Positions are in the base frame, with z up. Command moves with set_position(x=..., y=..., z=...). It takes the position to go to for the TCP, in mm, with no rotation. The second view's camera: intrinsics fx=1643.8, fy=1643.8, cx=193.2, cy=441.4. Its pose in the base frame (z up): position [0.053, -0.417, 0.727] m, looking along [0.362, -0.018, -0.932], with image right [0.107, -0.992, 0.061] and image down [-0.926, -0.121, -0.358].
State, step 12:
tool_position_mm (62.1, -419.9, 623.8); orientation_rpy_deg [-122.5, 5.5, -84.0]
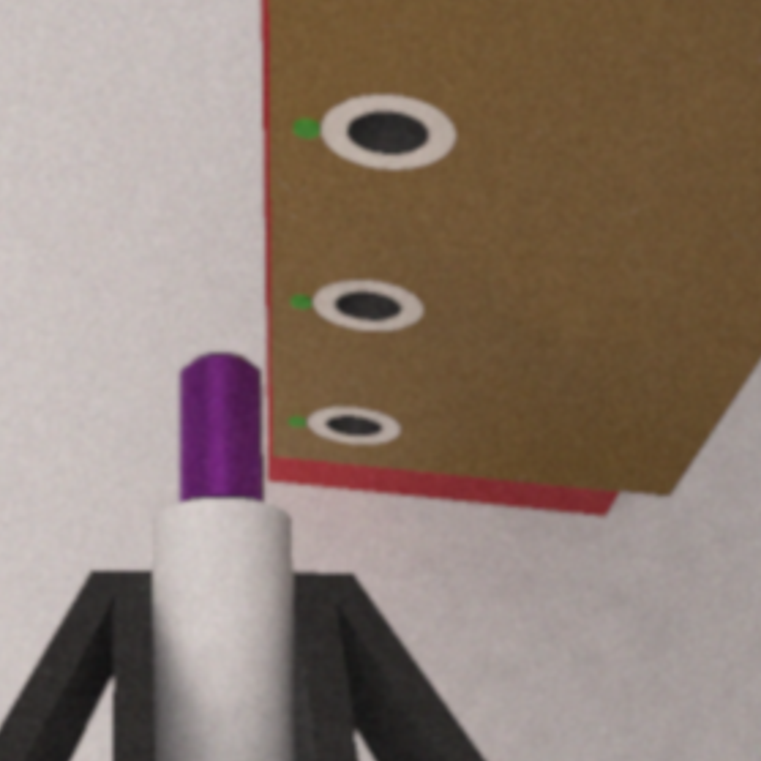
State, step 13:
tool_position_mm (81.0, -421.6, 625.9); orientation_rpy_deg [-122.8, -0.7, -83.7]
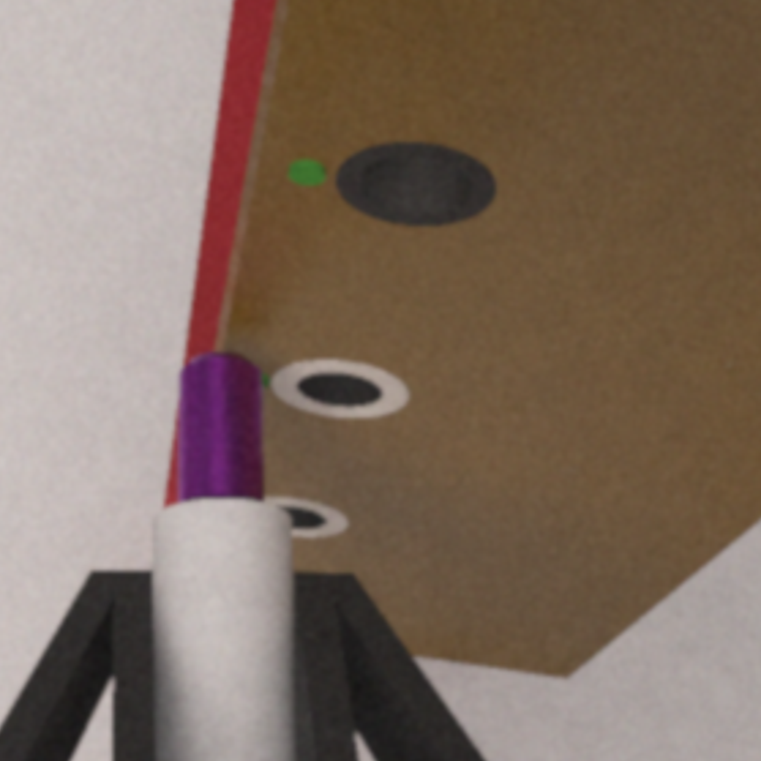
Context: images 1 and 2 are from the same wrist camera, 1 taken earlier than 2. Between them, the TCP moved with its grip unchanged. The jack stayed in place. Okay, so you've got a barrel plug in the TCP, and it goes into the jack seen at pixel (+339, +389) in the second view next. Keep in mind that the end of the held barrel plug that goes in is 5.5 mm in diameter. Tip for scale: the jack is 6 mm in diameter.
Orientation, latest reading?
[-122.8, -0.7, -83.7]
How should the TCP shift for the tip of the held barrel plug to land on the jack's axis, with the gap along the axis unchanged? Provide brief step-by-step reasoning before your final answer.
Now at (81.0, -421.6, 625.9)
Move by (-0.2, -8.5, -4.9)
x: 81.0 - 0.2 = 80.8
y: -421.6 - 8.5 = -430.1
z: 625.9 - 4.9 = 621.0
Final answer: set_position(x=80.8, y=-430.1, z=621.0)
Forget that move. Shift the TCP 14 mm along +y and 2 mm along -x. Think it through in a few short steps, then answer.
Now at (81.0, -421.6, 625.9)
Move by (-2.0, 14.0, 0.0)
x: 81.0 - 2.0 = 79.0
y: -421.6 + 14.0 = -407.6
z: 625.9 + 0.0 = 625.9
Final answer: set_position(x=79.0, y=-407.6, z=625.9)
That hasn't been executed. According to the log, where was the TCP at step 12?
(62.1, -419.9, 623.8)
